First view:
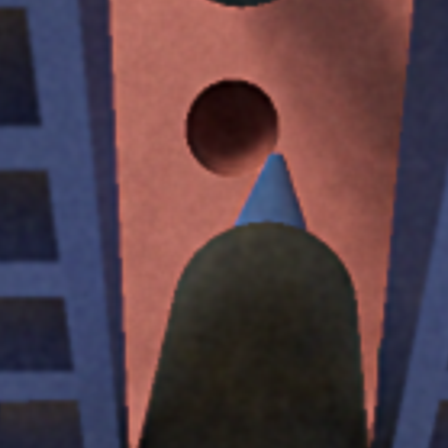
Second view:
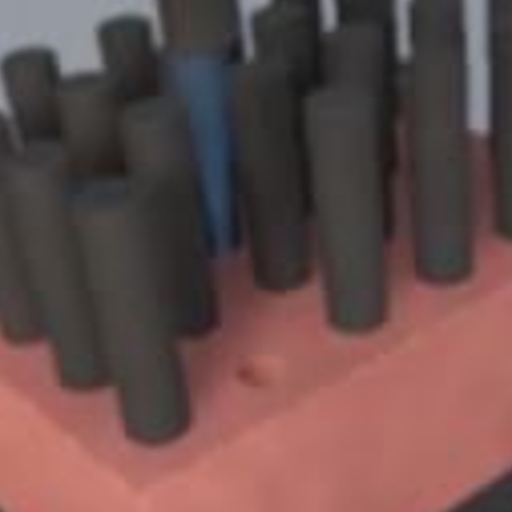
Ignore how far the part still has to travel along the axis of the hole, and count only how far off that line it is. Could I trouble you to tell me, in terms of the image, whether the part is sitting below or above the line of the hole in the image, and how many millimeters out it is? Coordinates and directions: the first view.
Above, 2.6 mm

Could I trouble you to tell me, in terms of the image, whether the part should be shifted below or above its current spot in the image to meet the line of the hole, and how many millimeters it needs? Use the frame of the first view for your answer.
Below, 2.6 mm

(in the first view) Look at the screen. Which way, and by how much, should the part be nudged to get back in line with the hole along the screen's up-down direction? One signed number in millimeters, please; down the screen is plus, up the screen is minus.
+2.6 mm

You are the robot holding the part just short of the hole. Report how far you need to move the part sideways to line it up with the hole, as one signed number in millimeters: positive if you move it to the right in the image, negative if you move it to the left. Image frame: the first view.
-5.5 mm

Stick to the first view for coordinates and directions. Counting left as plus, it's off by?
-5.5 mm

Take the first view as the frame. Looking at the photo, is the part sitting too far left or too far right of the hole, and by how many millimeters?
Too far right, 5.5 mm

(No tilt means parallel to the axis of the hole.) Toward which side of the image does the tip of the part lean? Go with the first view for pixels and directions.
Right

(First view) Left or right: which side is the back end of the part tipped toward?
Left

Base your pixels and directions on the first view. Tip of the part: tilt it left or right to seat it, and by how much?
Left by 2°
